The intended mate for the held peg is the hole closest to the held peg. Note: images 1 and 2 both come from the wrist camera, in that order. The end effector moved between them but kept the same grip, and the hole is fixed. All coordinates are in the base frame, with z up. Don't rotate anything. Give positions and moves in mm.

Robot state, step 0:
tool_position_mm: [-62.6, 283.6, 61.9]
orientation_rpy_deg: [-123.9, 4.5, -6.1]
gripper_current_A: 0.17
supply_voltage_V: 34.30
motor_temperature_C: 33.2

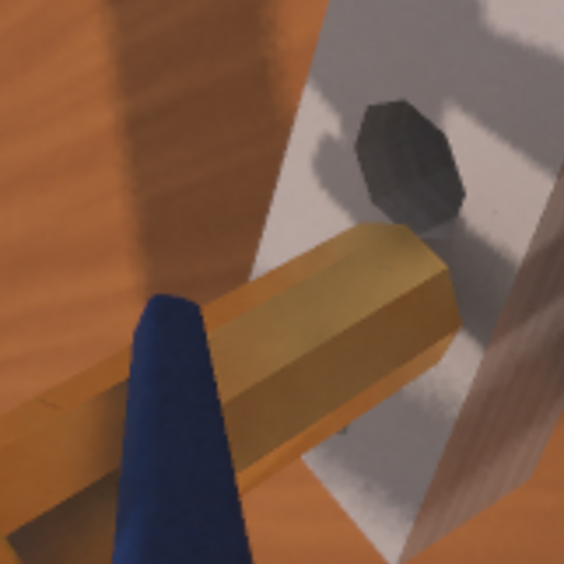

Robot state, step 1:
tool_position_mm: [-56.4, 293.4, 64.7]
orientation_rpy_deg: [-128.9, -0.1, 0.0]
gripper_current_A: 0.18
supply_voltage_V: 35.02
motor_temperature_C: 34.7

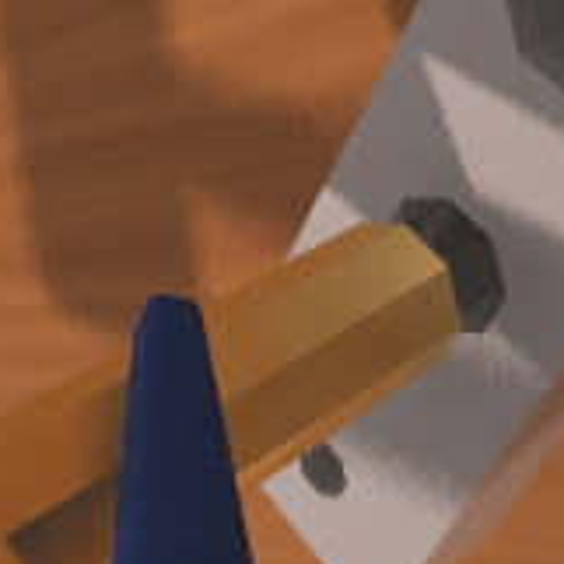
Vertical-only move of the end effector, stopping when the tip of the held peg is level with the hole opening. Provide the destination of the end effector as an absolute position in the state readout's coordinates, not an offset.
[-56.4, 293.4, 57.7]
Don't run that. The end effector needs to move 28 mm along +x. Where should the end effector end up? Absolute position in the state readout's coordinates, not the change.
[-28.4, 293.4, 64.7]
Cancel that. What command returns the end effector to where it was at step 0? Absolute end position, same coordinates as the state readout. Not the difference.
[-62.6, 283.6, 61.9]
